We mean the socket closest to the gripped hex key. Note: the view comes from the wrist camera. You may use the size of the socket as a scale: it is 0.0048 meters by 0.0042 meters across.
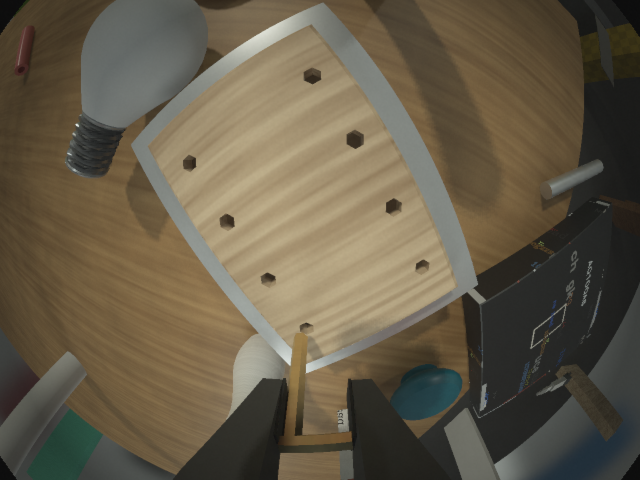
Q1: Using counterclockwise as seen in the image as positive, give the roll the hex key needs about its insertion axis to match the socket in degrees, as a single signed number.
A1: 22
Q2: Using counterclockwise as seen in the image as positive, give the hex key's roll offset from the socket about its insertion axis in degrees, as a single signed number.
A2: -22
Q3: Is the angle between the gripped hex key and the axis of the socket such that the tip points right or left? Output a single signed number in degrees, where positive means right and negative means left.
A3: -1
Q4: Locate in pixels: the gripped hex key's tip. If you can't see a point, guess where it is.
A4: [300, 336]
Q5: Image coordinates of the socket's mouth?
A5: [306, 328]
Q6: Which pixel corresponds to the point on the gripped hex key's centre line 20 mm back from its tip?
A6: [295, 393]
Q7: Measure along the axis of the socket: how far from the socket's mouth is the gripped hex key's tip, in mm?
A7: 3.7 mm
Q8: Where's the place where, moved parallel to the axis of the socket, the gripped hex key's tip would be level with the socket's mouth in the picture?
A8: [301, 329]
